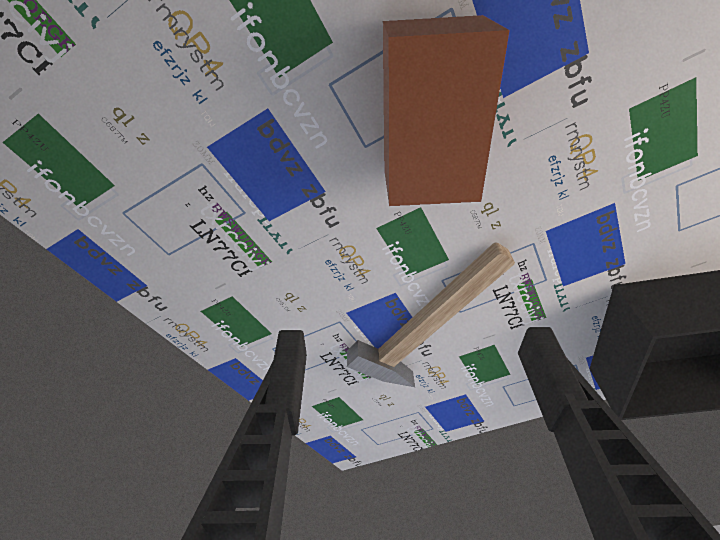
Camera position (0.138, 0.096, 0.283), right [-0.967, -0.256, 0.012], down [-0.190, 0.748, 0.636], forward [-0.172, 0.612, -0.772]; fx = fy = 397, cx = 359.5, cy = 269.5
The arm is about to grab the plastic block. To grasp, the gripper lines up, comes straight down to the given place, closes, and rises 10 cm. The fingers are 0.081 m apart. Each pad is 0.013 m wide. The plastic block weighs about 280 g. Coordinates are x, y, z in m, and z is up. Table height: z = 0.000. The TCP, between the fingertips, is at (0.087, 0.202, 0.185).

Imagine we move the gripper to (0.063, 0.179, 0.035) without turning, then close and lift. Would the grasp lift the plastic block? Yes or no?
Yes

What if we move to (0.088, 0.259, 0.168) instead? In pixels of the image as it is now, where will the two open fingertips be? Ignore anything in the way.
(288, 390) and (451, 388)

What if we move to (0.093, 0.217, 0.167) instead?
(289, 330) and (477, 328)

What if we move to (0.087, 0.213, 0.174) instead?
(303, 340) and (498, 338)

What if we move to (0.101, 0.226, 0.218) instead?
(243, 455) and (480, 451)

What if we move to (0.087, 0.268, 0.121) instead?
(296, 330) and (431, 329)

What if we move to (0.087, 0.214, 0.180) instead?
(303, 352) and (503, 350)

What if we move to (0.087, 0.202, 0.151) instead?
(312, 282) and (496, 280)
